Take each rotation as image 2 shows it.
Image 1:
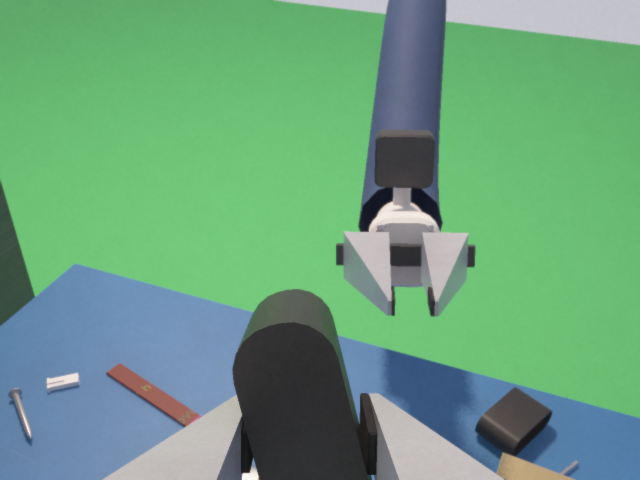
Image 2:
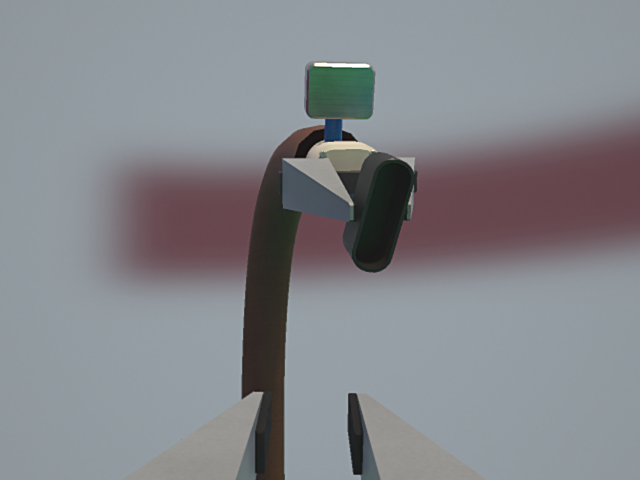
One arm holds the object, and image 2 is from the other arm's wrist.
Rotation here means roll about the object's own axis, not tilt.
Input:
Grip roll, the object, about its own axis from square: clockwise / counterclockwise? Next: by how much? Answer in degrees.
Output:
clockwise, 15°

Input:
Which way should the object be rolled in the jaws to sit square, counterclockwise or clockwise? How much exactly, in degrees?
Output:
counterclockwise, 15°
